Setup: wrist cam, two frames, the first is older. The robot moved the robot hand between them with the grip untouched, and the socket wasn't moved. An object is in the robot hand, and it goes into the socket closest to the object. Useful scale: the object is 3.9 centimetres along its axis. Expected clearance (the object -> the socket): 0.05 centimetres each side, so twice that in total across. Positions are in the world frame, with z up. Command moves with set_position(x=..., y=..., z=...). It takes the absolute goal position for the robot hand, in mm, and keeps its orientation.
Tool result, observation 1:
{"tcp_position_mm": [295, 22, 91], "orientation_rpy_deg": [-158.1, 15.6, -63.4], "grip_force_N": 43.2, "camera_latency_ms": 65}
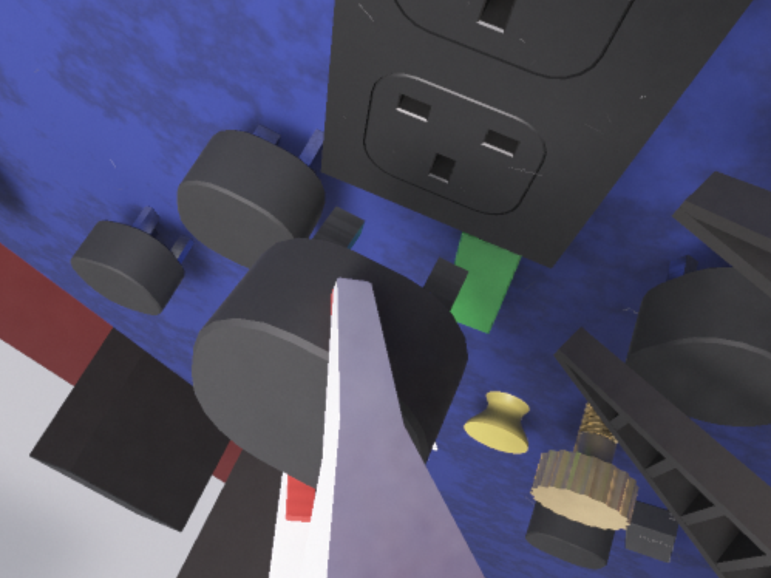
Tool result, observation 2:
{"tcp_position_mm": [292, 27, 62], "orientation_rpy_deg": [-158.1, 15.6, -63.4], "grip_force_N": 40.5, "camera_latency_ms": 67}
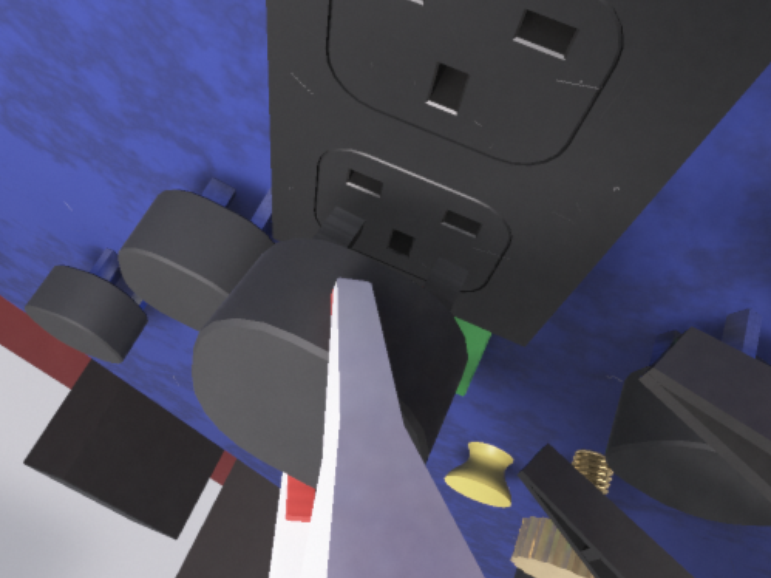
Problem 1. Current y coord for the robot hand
27 mm

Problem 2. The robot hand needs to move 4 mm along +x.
set_position(x=296, y=27, z=62)

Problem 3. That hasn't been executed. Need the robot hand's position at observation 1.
[295, 22, 91]

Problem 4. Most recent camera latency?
67 ms
